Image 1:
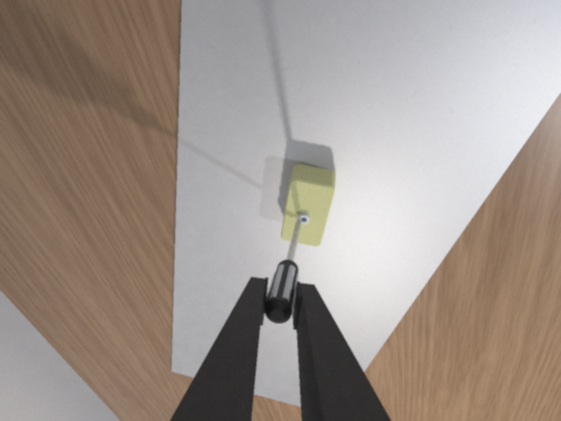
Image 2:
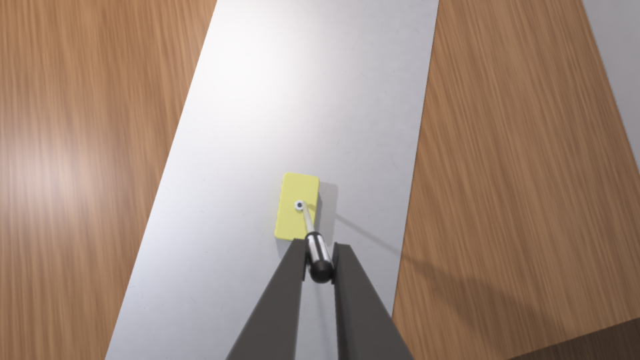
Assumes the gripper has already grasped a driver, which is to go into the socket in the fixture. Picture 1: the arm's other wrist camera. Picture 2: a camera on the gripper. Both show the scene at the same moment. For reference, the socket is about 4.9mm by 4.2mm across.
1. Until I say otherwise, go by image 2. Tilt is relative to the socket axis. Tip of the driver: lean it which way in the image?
Left

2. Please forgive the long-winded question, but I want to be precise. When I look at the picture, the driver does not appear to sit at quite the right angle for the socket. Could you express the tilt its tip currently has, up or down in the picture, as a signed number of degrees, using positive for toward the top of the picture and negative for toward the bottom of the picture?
+20°

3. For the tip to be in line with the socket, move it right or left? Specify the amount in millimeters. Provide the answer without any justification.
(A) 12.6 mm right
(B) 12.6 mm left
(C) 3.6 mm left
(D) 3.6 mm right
C

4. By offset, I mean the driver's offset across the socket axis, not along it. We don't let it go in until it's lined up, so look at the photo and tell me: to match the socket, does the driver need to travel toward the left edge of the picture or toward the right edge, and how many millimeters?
Toward the left edge, 3.6 mm

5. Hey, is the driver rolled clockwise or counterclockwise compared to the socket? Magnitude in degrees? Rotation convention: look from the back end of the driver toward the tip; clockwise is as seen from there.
Hard to tell from this view: somewhere between 28° clockwise and 18° counterclockwise. A closer look or another angle would help.
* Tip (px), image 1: (298, 221)
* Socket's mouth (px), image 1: (303, 219)
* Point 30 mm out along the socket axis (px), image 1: (298, 245)
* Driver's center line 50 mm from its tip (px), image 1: (293, 245)
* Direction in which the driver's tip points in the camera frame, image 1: [0.12, -0.27, 0.96]
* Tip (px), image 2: (304, 203)
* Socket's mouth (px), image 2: (299, 205)
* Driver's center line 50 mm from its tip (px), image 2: (308, 221)
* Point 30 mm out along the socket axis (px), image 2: (303, 201)
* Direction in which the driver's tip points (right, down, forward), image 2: [-0.12, -0.19, 0.97]
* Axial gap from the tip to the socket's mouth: 1.8 mm
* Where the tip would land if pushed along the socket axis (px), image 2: (303, 204)
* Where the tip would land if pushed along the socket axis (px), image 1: (299, 220)
